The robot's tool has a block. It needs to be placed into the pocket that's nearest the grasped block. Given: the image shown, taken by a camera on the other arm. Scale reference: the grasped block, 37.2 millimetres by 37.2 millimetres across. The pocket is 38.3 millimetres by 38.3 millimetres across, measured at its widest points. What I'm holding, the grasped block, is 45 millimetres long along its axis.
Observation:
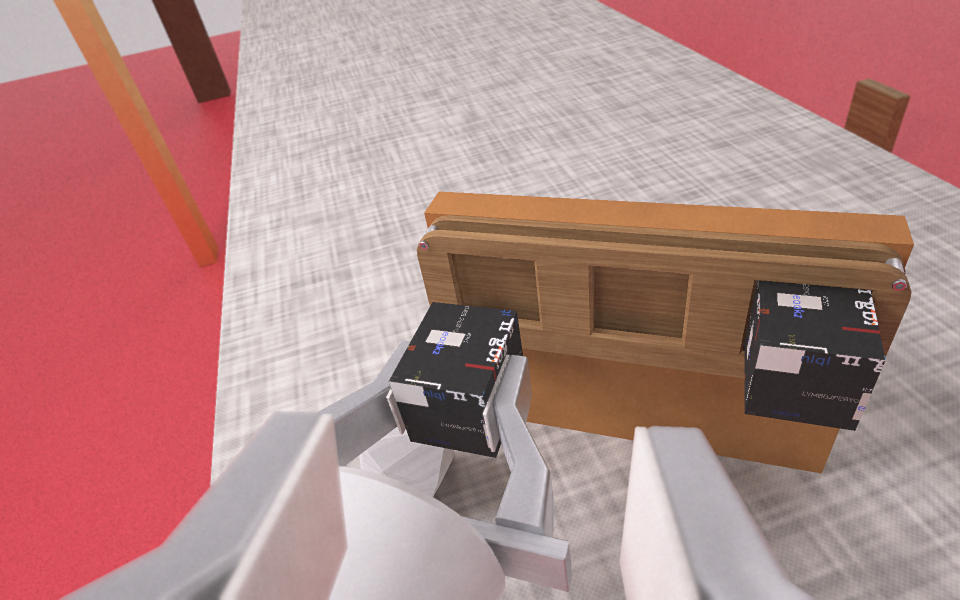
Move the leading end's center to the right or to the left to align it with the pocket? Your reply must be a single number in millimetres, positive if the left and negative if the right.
1.9

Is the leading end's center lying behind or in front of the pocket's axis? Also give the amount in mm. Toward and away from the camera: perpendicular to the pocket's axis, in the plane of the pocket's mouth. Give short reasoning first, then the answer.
Leading end at (480, 338), pocket at (496, 292)
Gap along the axis ≈ 25.5 mm
Pushed straight in, it lands at (497, 300)
Its miss has a component of 6.4 px away from the viewer
Scale that way ≈ 1.54 px/mm
Offset = 6.4 / 1.54 = 4.2 mm
Answer: behind, 4.2 mm

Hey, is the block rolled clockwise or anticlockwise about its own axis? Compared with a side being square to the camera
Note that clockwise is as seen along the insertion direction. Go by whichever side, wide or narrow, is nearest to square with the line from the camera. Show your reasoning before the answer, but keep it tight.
Across its leading end, its midline runs from (440, 333) to (521, 343)
Square to the camera, that would run from (440, 320) to (519, 355)
So it's rolled about 25° anticlockwise
Answer: anticlockwise

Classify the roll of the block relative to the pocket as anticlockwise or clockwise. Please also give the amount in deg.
anticlockwise, 1°
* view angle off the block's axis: 49°
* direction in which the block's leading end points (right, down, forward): [0.31, -0.65, 0.69]
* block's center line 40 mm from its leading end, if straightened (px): (448, 410)
